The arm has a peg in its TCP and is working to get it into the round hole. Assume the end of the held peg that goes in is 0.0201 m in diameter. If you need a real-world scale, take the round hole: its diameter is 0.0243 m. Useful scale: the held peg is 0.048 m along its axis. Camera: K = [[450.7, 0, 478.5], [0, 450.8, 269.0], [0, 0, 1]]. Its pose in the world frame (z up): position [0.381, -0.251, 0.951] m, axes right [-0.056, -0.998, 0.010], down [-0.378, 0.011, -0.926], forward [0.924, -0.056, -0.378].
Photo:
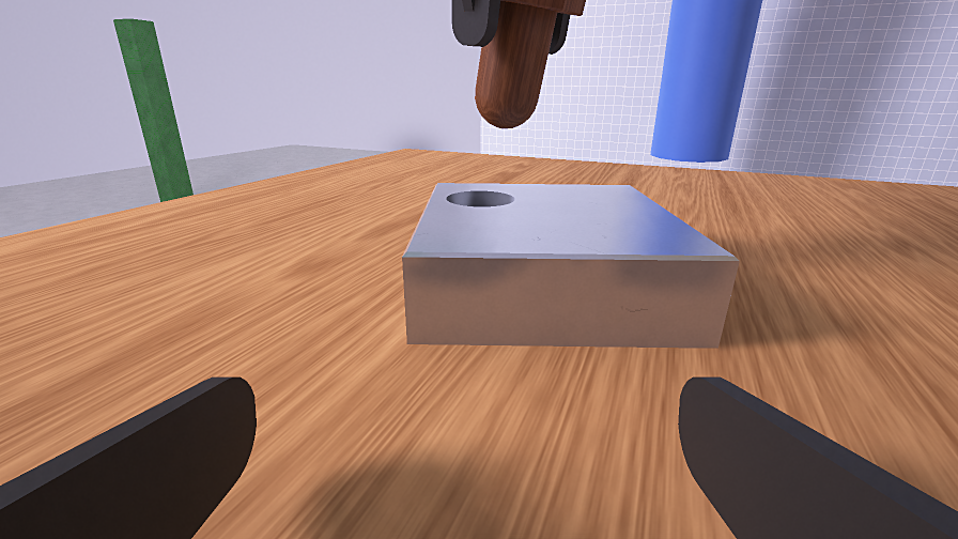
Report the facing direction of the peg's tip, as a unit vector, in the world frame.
[0.14, 0.14, -0.98]
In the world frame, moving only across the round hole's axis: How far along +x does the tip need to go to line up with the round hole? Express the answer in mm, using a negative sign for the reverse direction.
+3.7
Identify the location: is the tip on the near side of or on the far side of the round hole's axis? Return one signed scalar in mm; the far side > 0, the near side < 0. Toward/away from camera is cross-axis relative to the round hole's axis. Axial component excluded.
-3.2
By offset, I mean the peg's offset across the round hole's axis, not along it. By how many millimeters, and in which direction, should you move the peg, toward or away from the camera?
3.2 mm away from the camera
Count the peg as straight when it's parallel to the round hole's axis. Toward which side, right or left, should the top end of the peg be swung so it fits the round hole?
left
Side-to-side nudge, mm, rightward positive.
-6.4 mm
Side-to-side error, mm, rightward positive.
6.4 mm
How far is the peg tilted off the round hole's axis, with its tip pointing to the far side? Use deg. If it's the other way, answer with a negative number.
+8
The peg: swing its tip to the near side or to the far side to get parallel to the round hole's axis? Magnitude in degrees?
Near side, 8°
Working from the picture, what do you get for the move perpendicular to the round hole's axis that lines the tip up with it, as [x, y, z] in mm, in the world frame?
[3.7, 6.1, 0.0]
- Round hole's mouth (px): (480, 198)
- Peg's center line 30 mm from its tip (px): (519, 23)
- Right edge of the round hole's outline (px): (514, 198)
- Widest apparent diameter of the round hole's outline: 69 px
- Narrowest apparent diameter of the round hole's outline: 16 px
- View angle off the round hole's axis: 77°
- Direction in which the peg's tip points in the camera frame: [-0.16, 0.85, 0.49]
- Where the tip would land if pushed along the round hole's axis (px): (498, 200)
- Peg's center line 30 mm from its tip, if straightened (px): (503, 22)
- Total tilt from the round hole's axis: 12°
